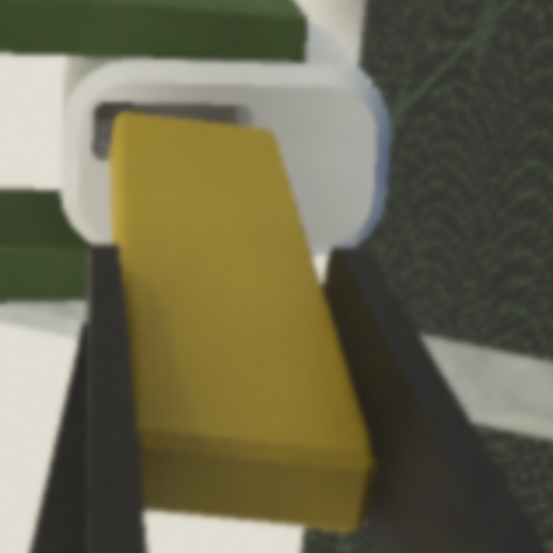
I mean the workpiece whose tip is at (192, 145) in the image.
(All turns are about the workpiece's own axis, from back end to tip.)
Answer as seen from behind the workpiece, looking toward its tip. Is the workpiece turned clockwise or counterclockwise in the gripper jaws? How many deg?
5.8 degrees clockwise

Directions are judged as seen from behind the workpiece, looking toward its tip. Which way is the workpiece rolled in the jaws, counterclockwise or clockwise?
Clockwise

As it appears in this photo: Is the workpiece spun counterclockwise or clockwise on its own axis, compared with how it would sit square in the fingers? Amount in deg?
5.8 degrees clockwise
